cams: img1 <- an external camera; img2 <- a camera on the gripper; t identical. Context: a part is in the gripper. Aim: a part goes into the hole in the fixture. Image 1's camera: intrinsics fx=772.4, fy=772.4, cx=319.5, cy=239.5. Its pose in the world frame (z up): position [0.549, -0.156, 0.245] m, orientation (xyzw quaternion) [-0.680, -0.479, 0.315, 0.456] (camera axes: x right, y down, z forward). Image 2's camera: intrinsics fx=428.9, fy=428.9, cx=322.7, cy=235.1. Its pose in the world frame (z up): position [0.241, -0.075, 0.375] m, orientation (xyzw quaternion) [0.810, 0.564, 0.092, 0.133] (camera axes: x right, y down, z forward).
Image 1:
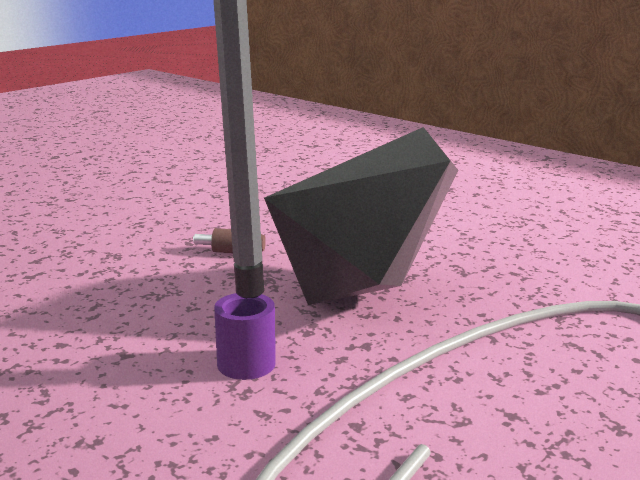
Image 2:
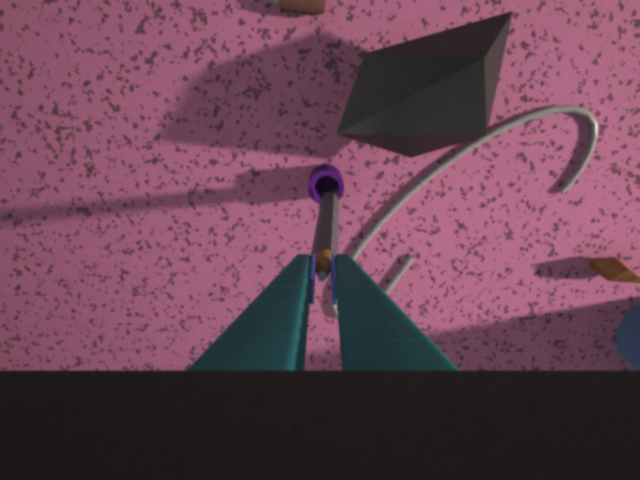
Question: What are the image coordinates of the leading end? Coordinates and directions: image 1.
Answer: [250, 293]
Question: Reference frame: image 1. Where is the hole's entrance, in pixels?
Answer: [244, 305]
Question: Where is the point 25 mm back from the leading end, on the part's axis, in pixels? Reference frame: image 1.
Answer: [245, 230]
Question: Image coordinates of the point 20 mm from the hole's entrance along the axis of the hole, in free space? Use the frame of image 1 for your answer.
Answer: [242, 257]
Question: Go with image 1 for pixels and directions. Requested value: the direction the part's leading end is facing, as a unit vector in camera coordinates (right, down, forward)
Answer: [0.03, 0.93, 0.37]
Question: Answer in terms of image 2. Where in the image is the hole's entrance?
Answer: [326, 188]
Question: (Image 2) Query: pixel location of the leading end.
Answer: [330, 195]
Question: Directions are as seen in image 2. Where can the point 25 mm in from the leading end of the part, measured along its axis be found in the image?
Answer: [329, 205]
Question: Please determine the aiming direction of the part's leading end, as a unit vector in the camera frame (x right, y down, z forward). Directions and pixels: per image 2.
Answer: [0.04, -0.30, 0.95]
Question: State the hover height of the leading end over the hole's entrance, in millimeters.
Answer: 7
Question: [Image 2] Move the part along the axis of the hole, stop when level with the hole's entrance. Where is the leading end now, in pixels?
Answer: [330, 193]
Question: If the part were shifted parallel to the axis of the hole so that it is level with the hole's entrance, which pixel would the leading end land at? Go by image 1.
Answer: [250, 309]
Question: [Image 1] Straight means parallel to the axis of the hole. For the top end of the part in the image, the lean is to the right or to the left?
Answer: left
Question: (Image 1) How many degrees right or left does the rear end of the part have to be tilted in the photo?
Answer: 2° right.
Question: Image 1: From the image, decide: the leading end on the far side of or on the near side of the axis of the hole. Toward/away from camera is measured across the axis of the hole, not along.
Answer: near side
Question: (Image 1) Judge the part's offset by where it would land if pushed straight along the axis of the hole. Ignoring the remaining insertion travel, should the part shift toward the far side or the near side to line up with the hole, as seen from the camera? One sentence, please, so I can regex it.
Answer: It should shift toward the far side.
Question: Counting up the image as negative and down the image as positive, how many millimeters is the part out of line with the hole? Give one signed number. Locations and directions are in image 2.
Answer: +3 mm
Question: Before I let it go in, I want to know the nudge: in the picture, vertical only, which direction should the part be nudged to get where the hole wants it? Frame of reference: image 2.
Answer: Up
